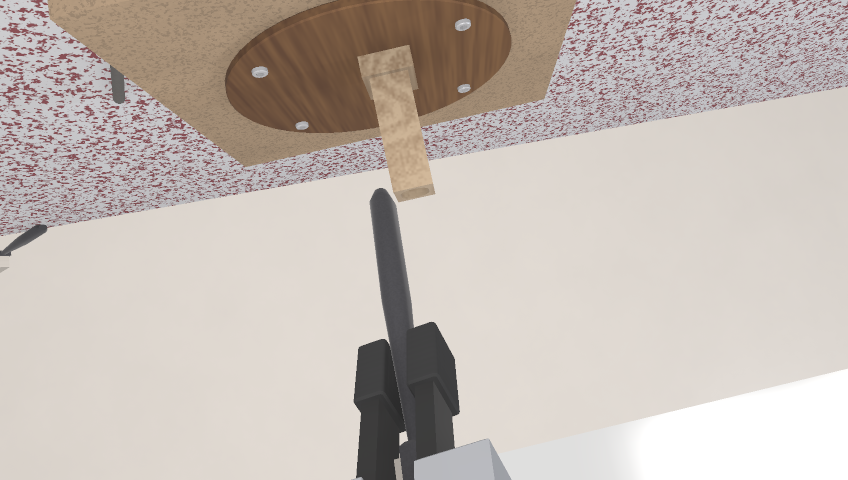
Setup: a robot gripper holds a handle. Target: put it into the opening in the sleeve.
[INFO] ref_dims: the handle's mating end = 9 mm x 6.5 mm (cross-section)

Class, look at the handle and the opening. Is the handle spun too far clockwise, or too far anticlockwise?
anticlockwise
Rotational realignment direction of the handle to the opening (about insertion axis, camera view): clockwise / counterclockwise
clockwise
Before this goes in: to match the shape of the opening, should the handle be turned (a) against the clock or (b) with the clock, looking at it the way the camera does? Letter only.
b
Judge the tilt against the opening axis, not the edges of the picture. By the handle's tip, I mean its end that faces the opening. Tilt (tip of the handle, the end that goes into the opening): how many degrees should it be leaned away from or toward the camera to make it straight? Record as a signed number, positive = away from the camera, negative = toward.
-30°
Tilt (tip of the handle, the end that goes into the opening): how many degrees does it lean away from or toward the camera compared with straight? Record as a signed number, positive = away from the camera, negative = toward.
30°
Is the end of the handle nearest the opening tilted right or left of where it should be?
right
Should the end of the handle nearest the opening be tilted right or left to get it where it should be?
left
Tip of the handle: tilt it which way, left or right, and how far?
2° to the left
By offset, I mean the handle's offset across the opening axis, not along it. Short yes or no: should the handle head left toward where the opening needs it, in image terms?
No
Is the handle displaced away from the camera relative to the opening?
No
